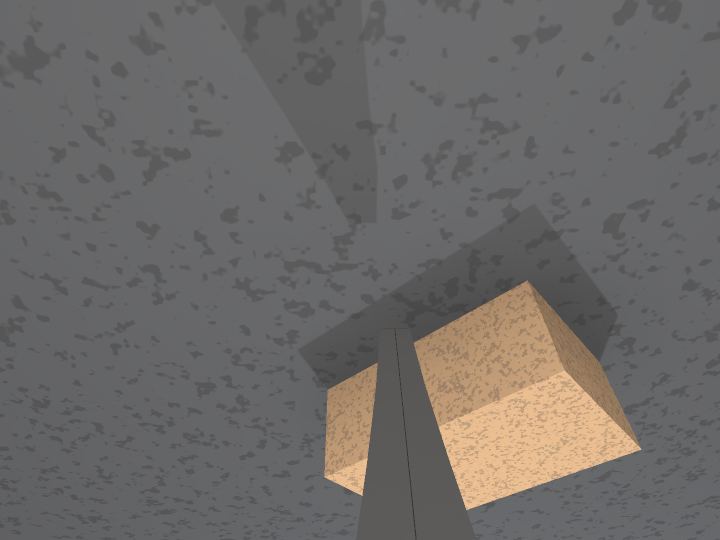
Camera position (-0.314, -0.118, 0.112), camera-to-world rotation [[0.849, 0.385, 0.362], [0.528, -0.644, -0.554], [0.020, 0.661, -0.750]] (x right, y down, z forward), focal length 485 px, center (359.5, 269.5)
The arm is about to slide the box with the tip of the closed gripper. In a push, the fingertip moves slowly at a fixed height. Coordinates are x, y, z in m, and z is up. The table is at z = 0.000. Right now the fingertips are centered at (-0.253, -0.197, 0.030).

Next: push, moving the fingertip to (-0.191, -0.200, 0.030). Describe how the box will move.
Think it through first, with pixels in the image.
The push goes from (393, 344) to (547, 415).
In the image, it goes mostly right.
The center of mass is at (469, 416). Projected to the push's height, it's at (475, 448).
The push's line passes above the center of mass.
Pushing right, above the center of mass, turns it clockwise.
Answer: It slides, and turns clockwise by about 30° (seen from above).
